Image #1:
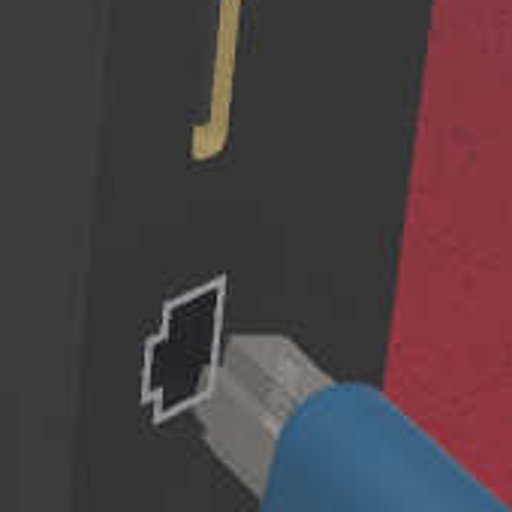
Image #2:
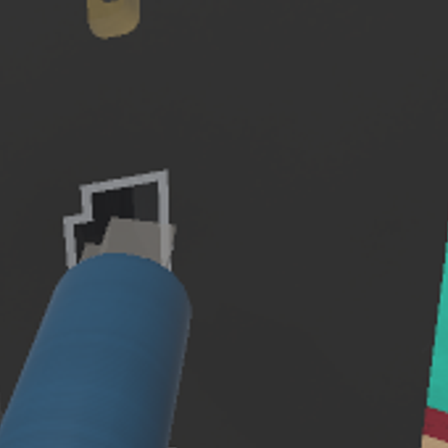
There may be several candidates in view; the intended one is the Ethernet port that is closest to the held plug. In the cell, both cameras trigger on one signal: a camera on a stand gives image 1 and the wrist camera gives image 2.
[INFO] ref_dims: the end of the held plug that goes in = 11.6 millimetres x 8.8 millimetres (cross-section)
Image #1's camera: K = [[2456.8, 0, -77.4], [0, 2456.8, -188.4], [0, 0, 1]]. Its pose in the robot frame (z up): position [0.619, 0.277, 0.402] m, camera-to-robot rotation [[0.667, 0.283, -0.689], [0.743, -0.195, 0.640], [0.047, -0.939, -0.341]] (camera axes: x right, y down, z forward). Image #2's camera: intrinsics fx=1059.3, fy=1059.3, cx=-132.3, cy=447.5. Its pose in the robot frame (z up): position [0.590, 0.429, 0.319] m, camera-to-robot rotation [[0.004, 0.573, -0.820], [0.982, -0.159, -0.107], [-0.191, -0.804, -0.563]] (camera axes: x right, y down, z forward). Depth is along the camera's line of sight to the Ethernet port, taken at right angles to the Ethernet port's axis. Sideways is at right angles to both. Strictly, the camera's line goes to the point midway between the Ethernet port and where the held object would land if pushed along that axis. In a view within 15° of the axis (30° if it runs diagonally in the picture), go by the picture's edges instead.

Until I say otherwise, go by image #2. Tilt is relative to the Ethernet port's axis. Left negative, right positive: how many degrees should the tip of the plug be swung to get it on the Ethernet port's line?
-17°
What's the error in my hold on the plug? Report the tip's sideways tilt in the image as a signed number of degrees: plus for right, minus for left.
17°
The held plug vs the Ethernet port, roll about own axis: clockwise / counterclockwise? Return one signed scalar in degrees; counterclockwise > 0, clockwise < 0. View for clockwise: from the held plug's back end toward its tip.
-11
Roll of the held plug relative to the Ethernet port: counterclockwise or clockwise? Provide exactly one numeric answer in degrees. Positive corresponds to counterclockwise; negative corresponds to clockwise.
-11
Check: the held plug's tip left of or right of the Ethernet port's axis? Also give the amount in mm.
Left, 0.7 mm
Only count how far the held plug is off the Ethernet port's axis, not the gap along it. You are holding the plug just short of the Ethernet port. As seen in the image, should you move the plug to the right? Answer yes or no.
Yes
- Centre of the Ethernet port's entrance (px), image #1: (189, 349)
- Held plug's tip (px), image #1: (242, 386)
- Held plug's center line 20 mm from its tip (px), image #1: (350, 493)
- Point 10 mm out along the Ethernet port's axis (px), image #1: (263, 392)
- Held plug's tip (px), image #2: (135, 270)
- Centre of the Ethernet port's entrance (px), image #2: (127, 238)
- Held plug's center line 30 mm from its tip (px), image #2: (91, 424)
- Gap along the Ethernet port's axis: 7.9 mm
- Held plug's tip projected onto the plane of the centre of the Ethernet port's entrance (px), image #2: (120, 240)
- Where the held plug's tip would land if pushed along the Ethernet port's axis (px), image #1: (184, 352)
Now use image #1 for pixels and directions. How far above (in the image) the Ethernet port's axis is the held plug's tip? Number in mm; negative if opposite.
-0.5
